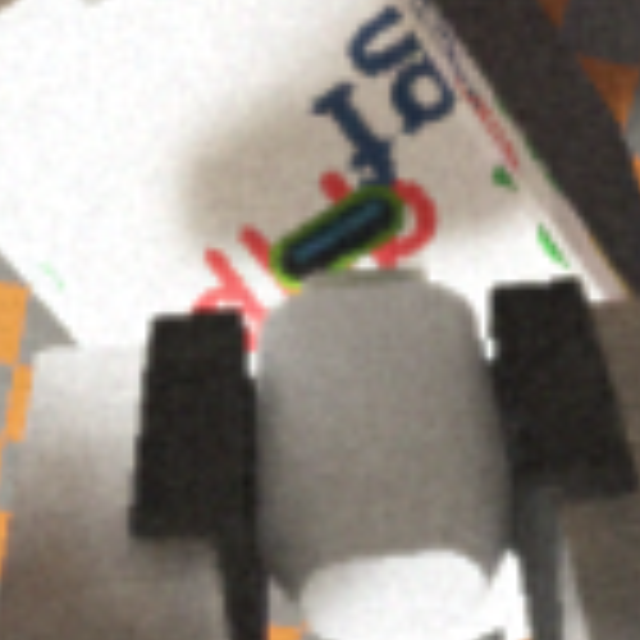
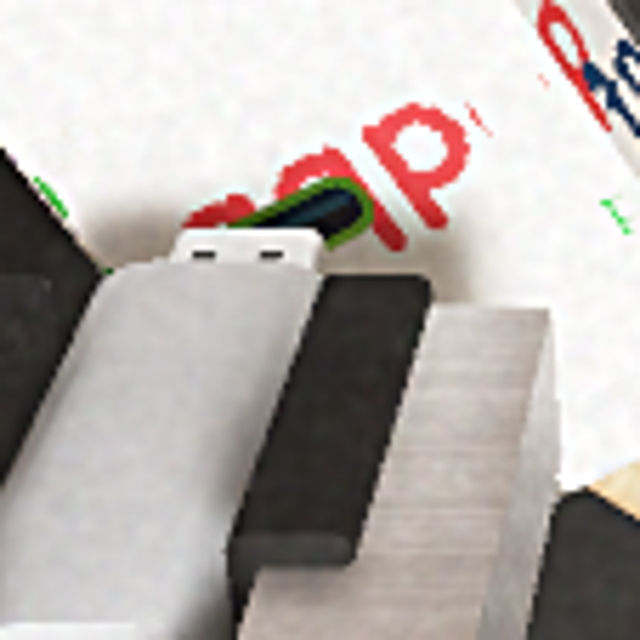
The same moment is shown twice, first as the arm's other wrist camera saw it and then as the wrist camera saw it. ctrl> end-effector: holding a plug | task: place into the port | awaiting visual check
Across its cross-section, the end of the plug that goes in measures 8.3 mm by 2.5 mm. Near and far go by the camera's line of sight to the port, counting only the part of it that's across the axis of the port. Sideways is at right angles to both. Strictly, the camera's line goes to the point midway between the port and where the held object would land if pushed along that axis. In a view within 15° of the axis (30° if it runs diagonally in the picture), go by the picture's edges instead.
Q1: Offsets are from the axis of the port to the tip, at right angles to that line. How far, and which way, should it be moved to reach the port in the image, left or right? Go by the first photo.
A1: 1.5 mm left
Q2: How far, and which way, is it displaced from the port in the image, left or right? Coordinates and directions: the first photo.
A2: 1.5 mm right
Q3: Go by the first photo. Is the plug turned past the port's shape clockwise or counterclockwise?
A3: clockwise
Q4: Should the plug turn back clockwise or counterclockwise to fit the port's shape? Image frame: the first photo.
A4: counterclockwise
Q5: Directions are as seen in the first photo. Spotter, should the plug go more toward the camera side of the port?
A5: Yes
